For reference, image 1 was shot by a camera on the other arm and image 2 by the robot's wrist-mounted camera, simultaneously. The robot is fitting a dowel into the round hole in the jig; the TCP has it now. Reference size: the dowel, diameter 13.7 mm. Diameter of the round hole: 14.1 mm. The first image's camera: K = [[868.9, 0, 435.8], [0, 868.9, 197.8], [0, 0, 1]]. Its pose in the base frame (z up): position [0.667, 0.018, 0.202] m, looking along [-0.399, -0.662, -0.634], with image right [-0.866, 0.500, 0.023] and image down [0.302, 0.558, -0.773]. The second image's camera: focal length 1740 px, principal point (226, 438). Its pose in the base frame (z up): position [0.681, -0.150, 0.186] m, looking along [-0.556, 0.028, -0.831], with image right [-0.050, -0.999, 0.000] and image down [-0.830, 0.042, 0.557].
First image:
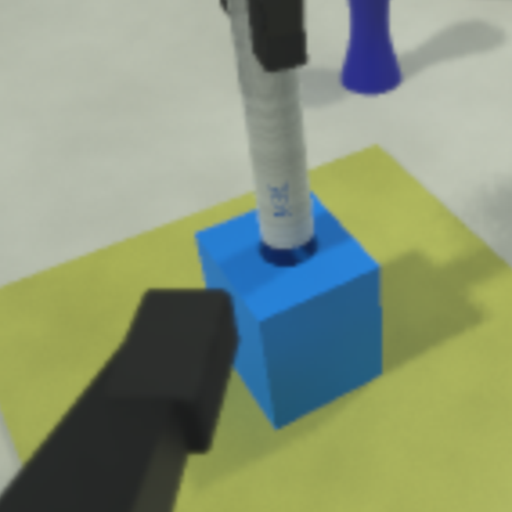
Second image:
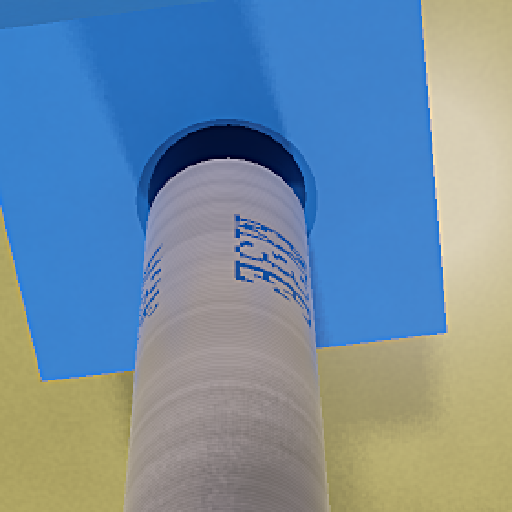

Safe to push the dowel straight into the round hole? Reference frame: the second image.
Yes. It's lined up and straight, so guide it straight in.
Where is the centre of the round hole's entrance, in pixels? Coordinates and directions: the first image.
(288, 246)
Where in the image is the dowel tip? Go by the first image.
(287, 230)
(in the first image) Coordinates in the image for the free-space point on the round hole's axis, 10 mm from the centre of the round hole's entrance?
(285, 217)
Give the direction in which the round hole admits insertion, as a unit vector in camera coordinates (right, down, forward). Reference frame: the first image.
[-0.02, 0.77, 0.63]
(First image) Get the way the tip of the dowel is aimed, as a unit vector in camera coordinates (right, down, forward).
[-0.02, 0.77, 0.64]
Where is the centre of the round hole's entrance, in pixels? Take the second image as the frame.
(227, 203)
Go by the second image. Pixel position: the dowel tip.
(226, 231)
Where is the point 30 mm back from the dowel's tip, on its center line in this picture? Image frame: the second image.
(226, 422)
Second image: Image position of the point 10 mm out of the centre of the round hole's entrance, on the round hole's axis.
(227, 256)
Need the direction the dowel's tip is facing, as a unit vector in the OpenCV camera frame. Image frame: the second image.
[0.00, -0.55, 0.83]
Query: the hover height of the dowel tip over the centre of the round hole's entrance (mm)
5.4 mm
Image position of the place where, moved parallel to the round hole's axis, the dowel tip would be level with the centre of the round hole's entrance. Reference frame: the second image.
(226, 204)
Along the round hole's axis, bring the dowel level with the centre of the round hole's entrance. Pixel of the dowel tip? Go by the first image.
(289, 246)
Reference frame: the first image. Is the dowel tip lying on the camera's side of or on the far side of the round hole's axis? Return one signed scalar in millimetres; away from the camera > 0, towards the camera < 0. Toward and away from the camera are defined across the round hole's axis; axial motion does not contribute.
0.0
